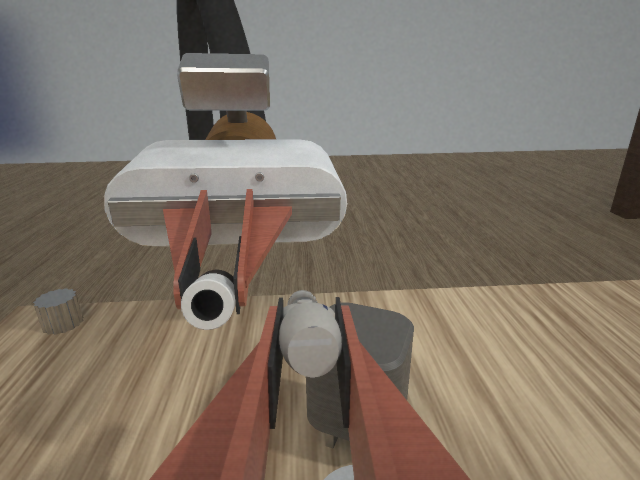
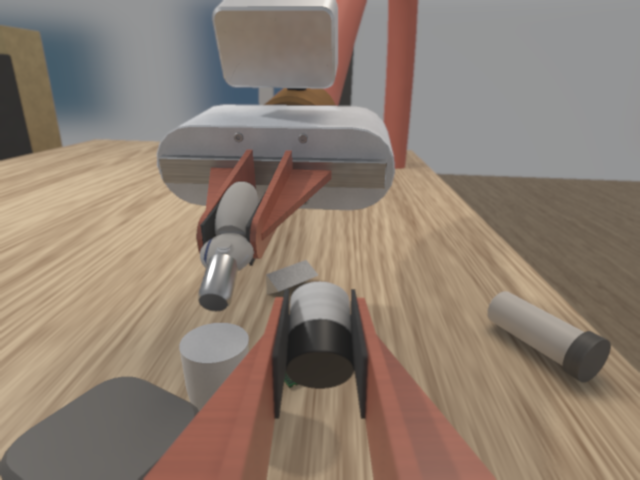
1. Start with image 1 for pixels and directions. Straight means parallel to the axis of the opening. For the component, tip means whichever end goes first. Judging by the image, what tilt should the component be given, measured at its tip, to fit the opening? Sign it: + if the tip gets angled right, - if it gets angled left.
-2°
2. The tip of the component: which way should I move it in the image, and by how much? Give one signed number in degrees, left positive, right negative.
2°
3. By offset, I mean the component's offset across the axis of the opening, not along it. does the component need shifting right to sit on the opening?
no
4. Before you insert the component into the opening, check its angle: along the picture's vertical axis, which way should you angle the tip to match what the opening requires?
Up
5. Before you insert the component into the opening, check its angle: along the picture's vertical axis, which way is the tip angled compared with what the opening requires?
Down
